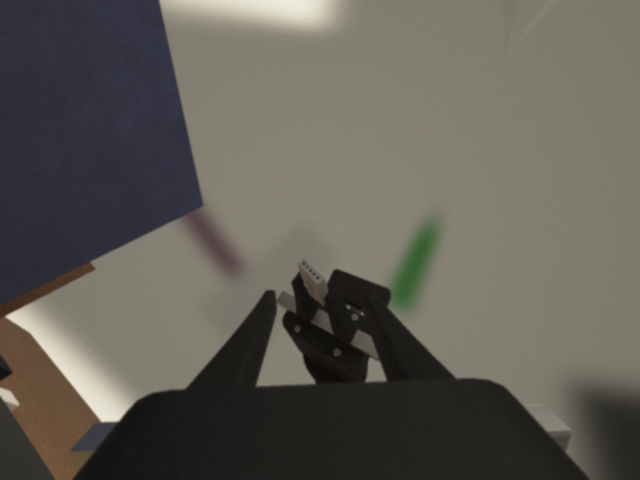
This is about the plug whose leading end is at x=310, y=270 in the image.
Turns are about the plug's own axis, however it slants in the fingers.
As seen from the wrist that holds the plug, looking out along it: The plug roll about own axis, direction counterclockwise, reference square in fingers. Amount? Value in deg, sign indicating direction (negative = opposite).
20
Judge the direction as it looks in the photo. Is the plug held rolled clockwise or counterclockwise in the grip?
clockwise
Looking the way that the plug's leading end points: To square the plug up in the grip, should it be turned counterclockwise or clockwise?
clockwise
